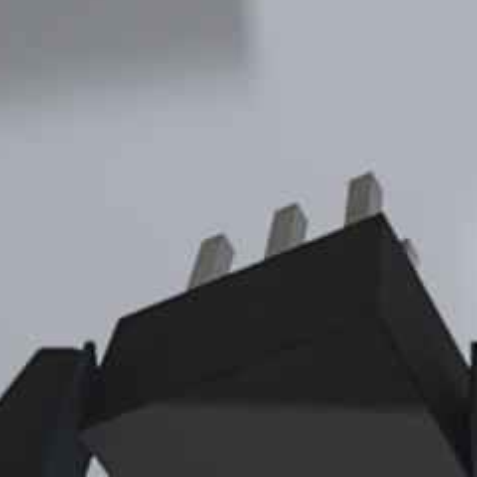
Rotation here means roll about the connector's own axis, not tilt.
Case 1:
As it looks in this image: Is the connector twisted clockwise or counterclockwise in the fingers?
counterclockwise
